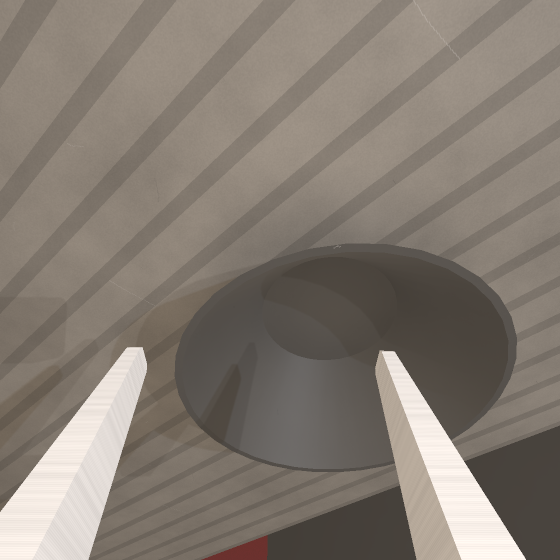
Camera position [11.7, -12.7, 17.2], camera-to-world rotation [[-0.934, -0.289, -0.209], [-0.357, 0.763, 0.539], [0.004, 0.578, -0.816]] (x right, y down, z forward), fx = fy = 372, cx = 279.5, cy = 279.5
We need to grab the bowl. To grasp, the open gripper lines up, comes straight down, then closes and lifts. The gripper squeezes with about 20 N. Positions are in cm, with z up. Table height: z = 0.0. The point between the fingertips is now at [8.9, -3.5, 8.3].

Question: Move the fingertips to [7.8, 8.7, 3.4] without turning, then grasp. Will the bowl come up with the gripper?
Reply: No.

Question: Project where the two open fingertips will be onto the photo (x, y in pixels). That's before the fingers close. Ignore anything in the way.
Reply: [152, 429] and [279, 430]

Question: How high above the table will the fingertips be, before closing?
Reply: 3.4 cm
